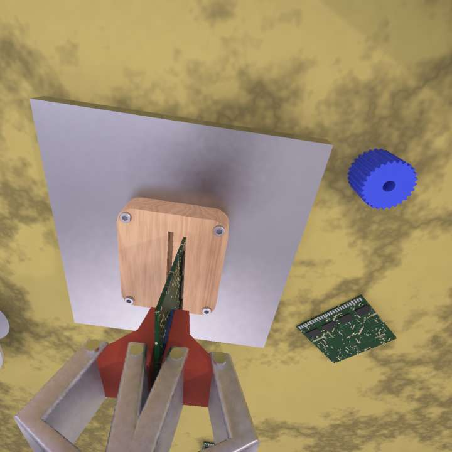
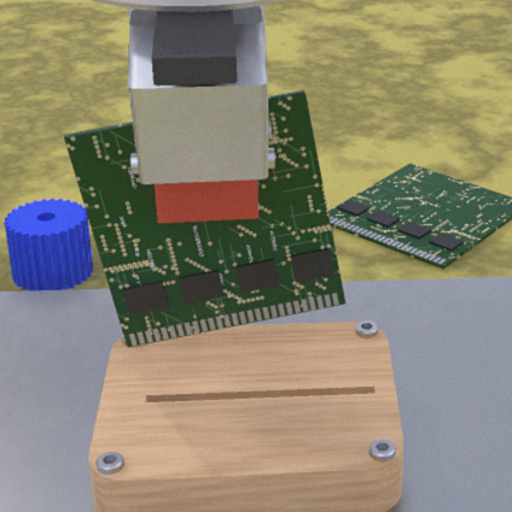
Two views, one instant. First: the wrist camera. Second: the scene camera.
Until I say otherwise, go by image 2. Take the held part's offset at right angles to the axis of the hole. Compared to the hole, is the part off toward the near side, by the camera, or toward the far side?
Toward the far side, 10.7 mm.

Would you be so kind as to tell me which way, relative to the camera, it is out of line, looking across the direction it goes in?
Away from the camera

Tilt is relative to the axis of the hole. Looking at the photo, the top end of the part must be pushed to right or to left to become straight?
right

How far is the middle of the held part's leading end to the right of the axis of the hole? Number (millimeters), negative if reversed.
-5.3

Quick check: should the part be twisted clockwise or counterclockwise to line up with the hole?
clockwise

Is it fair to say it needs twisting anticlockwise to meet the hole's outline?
No
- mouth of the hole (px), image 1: [168, 271]
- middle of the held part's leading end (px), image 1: [182, 282]
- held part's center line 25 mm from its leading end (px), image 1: [174, 312]
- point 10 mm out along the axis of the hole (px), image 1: [165, 282]
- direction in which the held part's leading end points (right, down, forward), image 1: [0.03, -0.36, 0.93]
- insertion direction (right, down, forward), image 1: [0.05, -0.51, 0.86]
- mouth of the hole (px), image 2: [261, 394]
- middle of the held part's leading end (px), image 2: [237, 324]
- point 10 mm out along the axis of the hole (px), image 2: [260, 362]
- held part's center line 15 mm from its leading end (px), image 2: [225, 275]
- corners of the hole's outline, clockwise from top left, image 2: [146, 395], [374, 386], [375, 393], [145, 402]
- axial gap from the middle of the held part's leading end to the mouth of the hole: 14.5 mm
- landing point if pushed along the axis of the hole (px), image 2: [239, 370]
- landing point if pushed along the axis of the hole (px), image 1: [186, 266]
